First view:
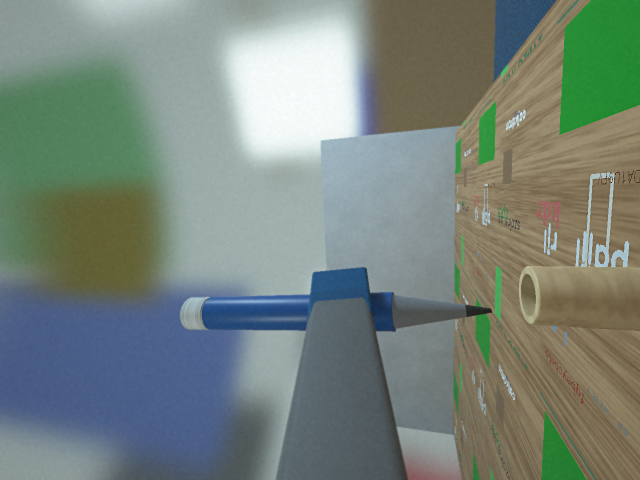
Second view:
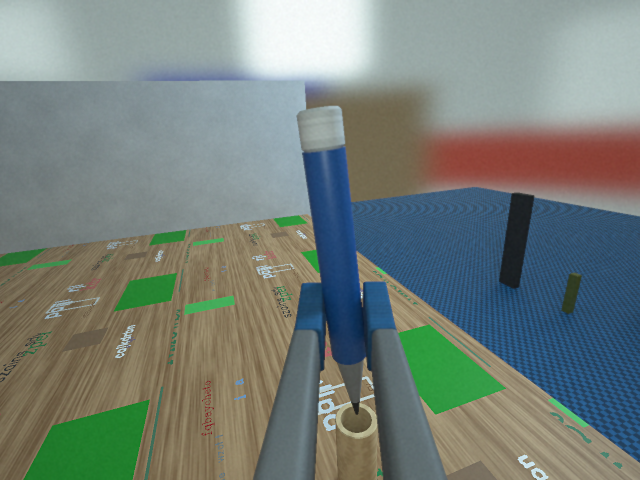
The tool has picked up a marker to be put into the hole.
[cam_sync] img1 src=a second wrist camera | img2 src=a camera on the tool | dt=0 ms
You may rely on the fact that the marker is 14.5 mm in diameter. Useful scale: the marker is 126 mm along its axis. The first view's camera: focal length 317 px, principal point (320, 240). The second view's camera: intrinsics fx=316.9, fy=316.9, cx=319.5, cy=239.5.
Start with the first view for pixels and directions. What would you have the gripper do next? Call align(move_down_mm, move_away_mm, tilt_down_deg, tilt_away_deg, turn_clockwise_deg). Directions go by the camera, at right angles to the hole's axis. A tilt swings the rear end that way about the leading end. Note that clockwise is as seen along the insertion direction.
align(-5.8, 6.8, -4, -3, 0)
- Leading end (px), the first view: (491, 310)
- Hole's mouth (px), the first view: (527, 295)
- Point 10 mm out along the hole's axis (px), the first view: (496, 294)
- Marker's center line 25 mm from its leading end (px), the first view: (414, 311)
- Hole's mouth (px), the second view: (356, 419)
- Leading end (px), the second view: (356, 413)
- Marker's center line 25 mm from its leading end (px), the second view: (351, 367)
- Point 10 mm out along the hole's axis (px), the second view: (355, 402)
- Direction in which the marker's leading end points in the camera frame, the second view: [0.13, 0.94, 0.31]
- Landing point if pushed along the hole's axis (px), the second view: (357, 435)
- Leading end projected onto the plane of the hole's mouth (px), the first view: (536, 312)
